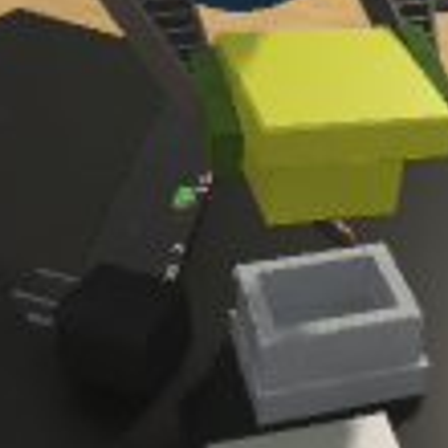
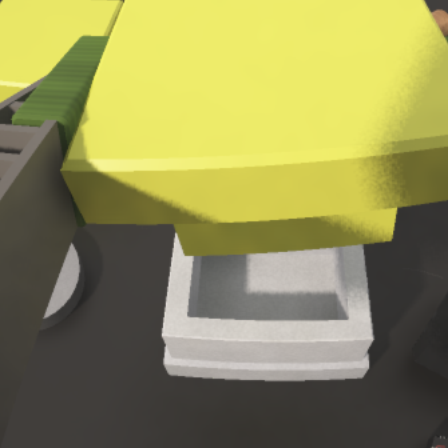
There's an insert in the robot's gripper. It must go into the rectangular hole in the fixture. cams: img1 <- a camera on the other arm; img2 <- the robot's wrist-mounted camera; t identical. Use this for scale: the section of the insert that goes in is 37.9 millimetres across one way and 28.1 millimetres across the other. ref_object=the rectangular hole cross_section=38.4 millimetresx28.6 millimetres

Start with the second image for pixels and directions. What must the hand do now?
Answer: Swing the insert's top 6° right and 3° closer to the camera, pivoting on its bottom. Twist it 2° clockwise, as seen from its top. Move the insert 2.5 mm left and 0.8 mm farther from the camera. Then push it straight in.
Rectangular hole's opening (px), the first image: (326, 289)
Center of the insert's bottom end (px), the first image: (317, 193)
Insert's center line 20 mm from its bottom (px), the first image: (324, 135)
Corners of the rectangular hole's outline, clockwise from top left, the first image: (255, 272), (372, 253), (400, 306), (275, 328)
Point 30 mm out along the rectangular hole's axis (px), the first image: (326, 207)
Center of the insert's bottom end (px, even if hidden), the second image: (284, 197)
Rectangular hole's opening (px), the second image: (268, 270)
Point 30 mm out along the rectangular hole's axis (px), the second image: (271, 205)
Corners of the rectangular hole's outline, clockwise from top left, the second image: (197, 221), (340, 224), (349, 319), (187, 316)
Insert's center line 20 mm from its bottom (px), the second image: (278, 126)
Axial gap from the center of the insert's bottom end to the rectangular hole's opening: 34.6 mm
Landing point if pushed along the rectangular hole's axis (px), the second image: (278, 273)
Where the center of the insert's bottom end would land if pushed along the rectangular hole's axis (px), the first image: (317, 288)
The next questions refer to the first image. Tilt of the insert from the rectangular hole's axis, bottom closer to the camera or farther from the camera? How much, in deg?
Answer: 2° farther
